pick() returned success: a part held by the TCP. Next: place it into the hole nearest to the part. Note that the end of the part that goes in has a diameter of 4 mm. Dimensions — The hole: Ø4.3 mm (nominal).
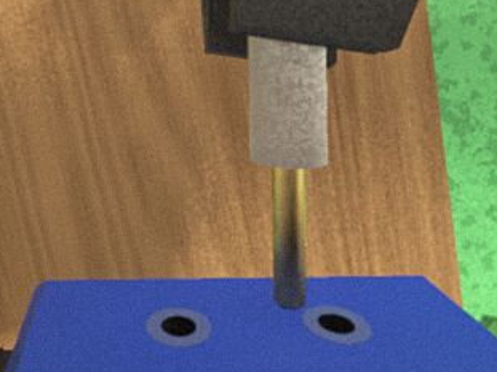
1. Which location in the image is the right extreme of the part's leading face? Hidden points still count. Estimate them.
[301, 306]
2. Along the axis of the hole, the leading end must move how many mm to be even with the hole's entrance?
1.1 mm
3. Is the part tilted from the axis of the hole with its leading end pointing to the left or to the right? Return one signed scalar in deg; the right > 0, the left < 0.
1
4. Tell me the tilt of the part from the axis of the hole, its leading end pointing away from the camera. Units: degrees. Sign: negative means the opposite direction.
-2
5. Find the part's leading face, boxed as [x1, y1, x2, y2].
[278, 299, 301, 310]
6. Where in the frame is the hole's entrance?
[336, 323]
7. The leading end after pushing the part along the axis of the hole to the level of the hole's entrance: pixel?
[289, 313]
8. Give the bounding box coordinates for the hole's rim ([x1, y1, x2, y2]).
[317, 313, 355, 334]
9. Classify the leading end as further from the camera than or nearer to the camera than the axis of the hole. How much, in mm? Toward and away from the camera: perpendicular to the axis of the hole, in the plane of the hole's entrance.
further, 0.4 mm
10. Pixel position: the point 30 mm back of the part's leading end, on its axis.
[286, 65]
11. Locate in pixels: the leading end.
[289, 304]
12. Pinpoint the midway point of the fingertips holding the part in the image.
[286, 51]
